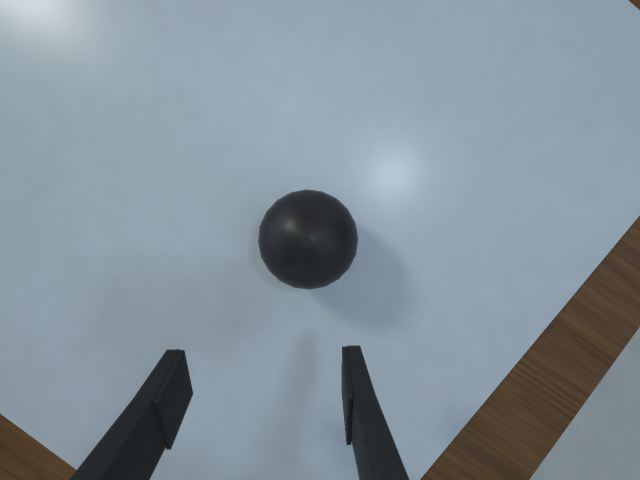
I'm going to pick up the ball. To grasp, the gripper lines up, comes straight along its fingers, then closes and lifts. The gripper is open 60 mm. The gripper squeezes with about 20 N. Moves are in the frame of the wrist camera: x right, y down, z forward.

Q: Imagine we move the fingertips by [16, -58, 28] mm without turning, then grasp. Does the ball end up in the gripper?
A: Yes.

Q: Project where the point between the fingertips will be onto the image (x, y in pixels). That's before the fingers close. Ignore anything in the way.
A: [308, 226]
